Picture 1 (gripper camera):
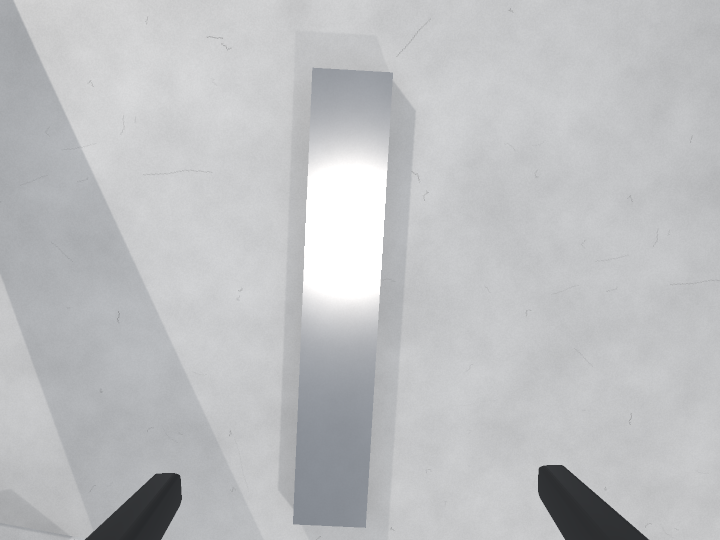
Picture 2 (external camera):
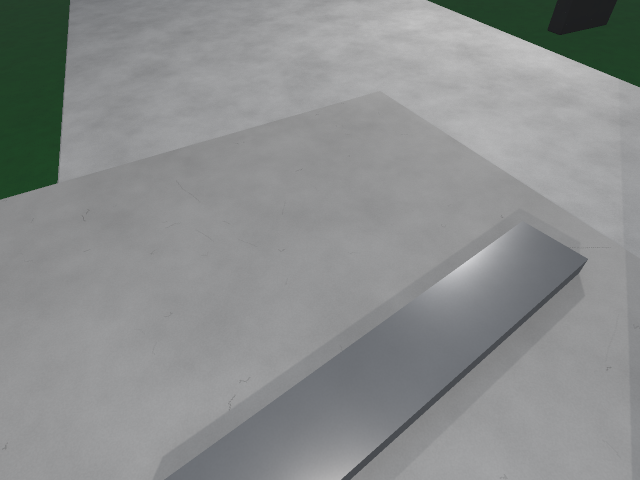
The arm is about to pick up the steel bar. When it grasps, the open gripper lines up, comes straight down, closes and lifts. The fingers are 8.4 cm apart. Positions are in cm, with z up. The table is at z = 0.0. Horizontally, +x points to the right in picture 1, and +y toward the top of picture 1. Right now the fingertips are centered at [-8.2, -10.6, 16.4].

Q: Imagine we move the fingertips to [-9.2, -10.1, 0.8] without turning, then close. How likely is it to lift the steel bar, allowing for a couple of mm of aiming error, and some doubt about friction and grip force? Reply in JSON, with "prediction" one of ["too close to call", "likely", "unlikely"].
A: {"prediction": "likely"}

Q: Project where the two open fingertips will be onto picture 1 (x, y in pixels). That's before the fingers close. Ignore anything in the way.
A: [259, 323] and [418, 320]

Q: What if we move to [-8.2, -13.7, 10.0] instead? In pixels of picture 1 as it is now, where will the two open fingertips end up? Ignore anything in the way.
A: [242, 476] and [474, 471]

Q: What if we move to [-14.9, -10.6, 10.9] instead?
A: [36, 403] and [286, 398]

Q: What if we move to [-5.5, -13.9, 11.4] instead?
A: [314, 502] and [564, 496]
